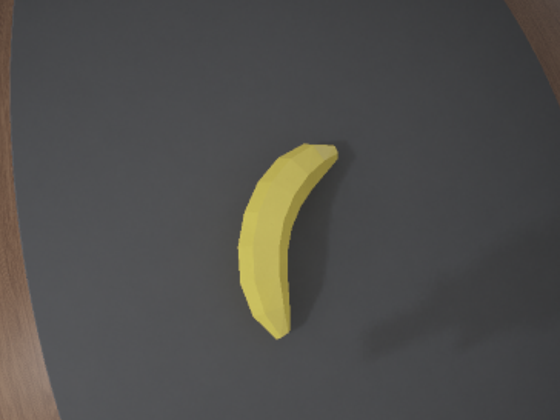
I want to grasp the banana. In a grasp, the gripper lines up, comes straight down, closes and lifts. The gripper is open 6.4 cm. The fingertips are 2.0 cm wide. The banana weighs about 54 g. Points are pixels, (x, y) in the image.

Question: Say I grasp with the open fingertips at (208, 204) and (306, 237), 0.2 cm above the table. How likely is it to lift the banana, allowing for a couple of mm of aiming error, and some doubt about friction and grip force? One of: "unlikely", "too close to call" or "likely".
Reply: likely
